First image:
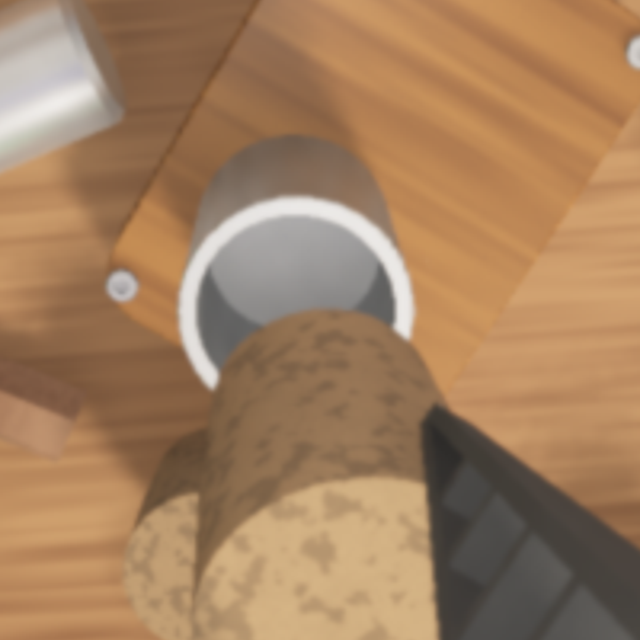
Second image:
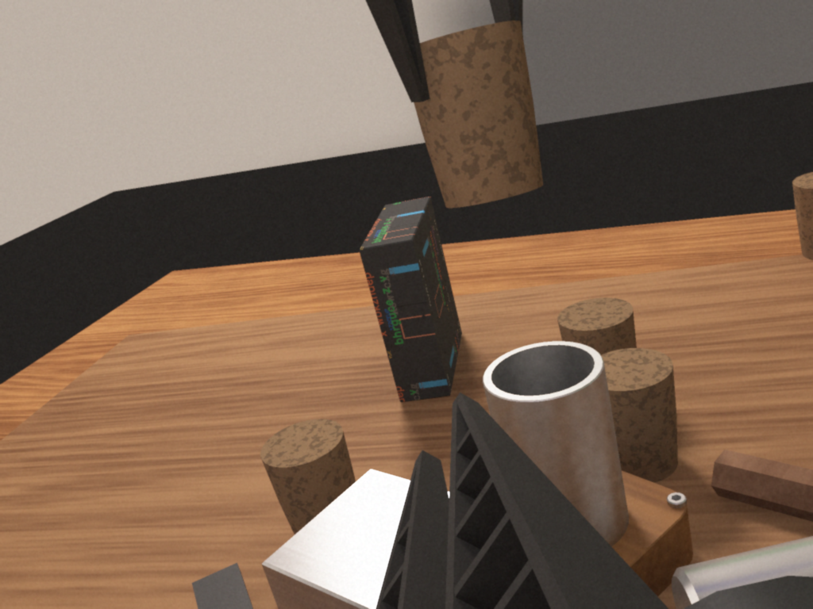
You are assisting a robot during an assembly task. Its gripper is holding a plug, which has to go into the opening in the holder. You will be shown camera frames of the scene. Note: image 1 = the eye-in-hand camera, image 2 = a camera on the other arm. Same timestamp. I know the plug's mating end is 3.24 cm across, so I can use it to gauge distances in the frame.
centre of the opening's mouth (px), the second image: [542, 369]
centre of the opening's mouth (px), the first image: [295, 312]
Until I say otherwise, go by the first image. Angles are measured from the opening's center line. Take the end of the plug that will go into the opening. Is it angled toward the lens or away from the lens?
Toward the lens
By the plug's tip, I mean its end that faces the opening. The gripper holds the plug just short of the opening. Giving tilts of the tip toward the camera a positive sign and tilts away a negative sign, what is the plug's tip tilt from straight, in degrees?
+9°
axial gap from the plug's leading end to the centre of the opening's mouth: 60 mm
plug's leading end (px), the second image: [494, 195]
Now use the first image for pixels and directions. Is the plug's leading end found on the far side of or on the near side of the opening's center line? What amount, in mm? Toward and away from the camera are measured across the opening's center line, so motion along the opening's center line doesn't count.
near side, 4 mm
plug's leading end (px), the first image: [323, 411]
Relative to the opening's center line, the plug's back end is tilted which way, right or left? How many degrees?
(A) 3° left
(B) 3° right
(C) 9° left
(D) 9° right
B
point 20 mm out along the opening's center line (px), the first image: [296, 349]
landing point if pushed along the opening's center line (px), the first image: [314, 288]
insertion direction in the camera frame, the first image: [0.00, -0.27, 0.96]
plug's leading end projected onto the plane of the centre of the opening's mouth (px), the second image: [530, 376]
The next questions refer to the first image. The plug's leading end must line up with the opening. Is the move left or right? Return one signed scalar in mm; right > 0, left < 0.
-3
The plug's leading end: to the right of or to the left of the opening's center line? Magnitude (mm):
right, 3 mm
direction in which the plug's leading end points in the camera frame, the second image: [0.23, 0.95, 0.20]
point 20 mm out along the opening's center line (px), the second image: [531, 312]
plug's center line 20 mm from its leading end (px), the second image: [479, 126]
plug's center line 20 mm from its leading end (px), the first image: [338, 494]
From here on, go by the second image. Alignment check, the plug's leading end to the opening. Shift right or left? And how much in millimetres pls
right, 4 mm
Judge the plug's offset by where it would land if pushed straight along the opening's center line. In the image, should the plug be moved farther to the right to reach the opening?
Yes
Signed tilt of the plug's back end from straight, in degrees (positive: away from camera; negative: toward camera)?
+10°
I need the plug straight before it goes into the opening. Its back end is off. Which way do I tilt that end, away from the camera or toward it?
Toward the camera.
